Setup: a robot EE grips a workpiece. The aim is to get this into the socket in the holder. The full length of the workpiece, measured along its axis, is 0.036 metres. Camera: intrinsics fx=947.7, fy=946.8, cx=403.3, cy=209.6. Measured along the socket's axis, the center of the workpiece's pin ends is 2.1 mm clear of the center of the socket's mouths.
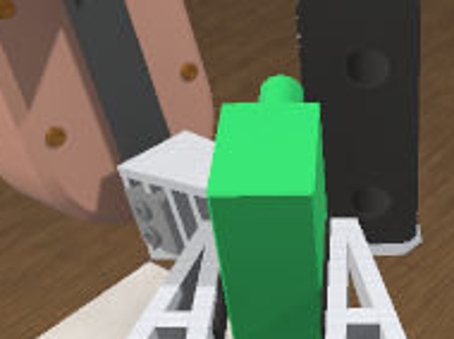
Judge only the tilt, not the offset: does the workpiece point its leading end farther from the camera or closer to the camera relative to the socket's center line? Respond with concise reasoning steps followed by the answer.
Leading end at (288, 157)
30 mm back along its center line: (277, 279)
If it were straight, that would be at (282, 270)
The difference has a component of 9.0 px farther from the camera
At about 4.61 px/mm, that's 9.0 / 4.61 = 2.0 mm
Its back end leans asin(2.0 / 30) = 4° that way, so its leading end points closer to the camera
Answer: Closer
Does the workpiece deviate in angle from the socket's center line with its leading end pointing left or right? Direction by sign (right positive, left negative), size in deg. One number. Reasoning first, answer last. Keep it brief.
Leading end at (288, 157)
30 mm back along its center line: (277, 279)
If it were straight, that would be at (282, 270)
The difference has a component of 5.0 px left
At about 6.37 px/mm, that's 5.0 / 6.37 = 0.8 mm
Its back end leans asin(0.8 / 30) = 2° that way, so its leading end points right
Answer: 2
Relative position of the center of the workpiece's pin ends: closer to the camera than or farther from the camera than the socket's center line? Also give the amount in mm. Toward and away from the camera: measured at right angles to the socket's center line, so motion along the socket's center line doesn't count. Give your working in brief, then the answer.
Leading end at (288, 157), socket at (368, 139)
Gap along the axis ≈ 2.1 mm
Pushed straight in, it lands at (289, 151)
Its miss has a component of 12.2 px farther from the camera
Scale that way ≈ 4.45 px/mm
Offset = 12.2 / 4.45 = 2.7 mm
Answer: 2.7 mm farther
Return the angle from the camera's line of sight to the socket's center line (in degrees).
35
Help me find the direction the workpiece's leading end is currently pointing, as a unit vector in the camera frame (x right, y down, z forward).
[-0.03, -0.68, 0.73]
